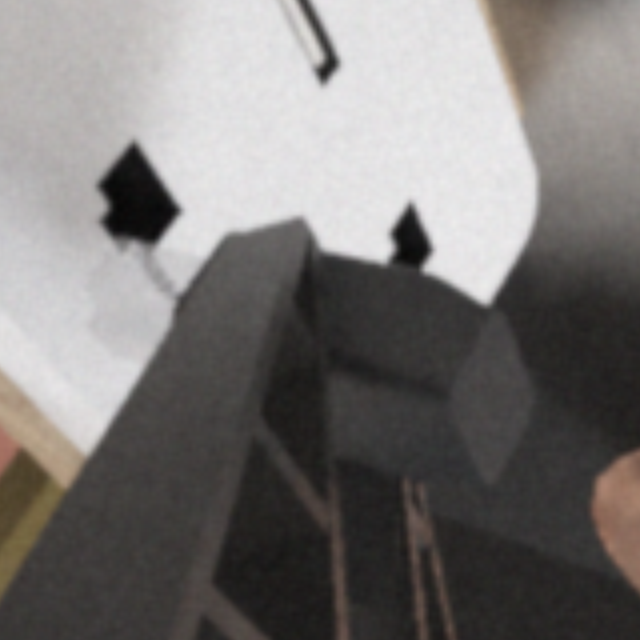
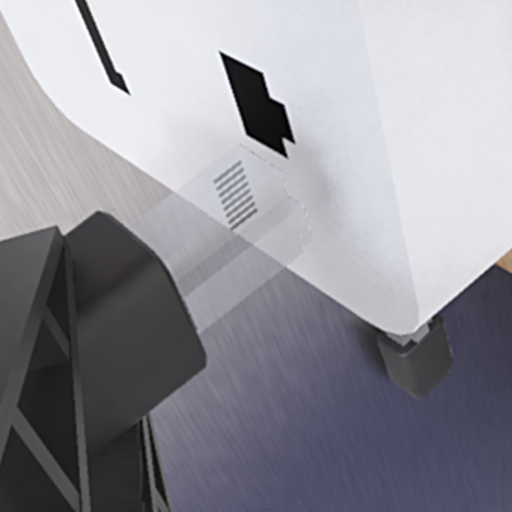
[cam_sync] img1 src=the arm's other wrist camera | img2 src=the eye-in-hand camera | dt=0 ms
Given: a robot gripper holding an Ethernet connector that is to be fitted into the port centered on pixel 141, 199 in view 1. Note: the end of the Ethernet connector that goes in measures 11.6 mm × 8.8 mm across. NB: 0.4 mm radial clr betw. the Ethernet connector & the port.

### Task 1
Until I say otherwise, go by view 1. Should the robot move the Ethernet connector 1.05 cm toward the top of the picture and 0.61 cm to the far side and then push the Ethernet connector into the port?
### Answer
Yes. It's already straight, so go ahead.
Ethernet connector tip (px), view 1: (125, 297)
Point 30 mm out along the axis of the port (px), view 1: (357, 252)
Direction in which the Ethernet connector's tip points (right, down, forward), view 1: [-0.78, -0.23, 0.58]
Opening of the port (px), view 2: (254, 105)
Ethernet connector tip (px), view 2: (273, 197)
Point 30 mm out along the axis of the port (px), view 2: (41, 276)
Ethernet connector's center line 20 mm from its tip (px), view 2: (117, 318)
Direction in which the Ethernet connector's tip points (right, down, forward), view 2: [0.79, -0.61, 0.09]
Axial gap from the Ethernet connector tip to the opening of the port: 0.80 cm
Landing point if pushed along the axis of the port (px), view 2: (332, 148)
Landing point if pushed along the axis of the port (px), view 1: (75, 280)

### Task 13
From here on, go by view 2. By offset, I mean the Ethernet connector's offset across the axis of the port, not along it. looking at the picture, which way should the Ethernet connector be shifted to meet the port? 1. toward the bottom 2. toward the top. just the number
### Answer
2

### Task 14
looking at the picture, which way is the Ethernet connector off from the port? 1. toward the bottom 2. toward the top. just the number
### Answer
1
